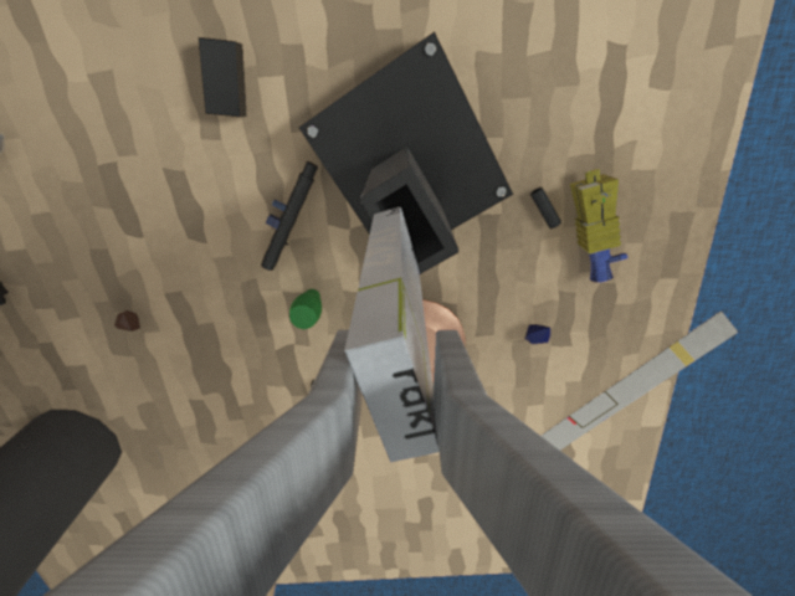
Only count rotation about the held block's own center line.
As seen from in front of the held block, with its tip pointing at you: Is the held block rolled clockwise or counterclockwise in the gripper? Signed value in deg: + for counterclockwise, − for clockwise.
-16

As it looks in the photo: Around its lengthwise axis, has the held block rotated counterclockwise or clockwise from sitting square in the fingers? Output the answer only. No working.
Counterclockwise

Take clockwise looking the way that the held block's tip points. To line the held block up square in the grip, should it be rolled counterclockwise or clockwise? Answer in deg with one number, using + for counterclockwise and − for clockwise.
-16

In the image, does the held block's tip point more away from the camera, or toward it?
Away
